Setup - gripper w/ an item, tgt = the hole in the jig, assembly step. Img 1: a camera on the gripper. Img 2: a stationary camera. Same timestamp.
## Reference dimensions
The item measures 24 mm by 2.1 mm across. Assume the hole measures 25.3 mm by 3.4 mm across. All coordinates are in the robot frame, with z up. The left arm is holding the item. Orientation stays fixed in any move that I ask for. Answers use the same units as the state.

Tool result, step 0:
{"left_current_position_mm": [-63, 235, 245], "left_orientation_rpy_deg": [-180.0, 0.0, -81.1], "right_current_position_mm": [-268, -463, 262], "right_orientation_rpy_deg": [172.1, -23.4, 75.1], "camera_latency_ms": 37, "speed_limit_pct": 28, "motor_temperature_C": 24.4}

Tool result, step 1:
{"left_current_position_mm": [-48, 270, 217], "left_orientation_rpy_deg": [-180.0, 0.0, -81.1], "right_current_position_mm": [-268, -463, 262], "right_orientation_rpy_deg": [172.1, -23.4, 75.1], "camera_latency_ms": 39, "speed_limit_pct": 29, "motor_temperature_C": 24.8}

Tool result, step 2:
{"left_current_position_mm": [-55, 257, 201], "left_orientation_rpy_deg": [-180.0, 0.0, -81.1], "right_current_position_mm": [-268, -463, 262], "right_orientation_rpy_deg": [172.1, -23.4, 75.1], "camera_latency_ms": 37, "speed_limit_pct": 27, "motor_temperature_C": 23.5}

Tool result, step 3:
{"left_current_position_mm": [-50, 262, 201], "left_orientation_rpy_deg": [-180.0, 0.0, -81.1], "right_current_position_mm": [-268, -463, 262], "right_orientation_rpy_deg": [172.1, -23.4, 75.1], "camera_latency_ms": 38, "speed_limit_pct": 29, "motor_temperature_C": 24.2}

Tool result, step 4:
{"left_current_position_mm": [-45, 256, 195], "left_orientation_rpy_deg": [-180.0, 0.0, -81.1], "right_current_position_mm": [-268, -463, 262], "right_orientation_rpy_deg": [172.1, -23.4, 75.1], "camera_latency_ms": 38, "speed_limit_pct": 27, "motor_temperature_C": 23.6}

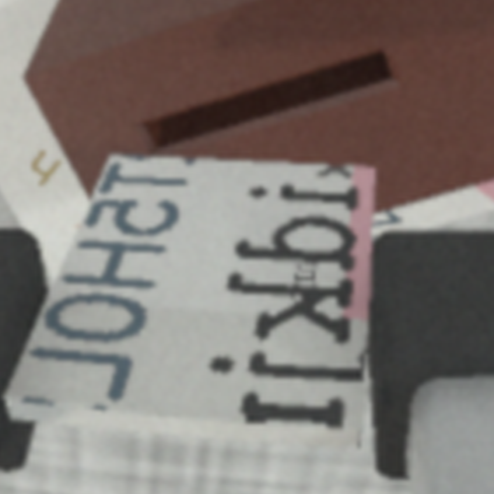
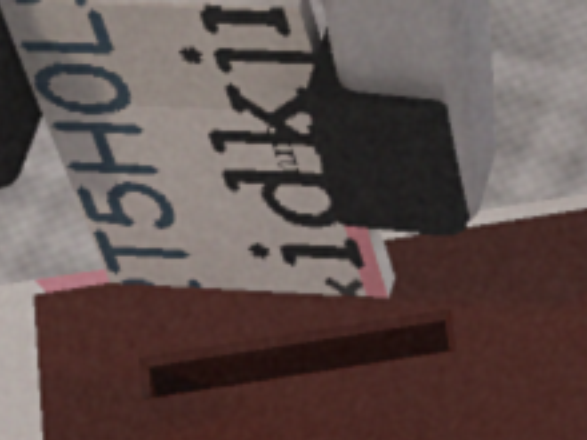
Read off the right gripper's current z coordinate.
262 mm

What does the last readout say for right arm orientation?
[172.1, -23.4, 75.1]

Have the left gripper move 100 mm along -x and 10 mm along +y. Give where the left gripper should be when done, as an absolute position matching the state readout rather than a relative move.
[-145, 266, 195]

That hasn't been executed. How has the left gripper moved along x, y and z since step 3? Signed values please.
[5, -6, -6]
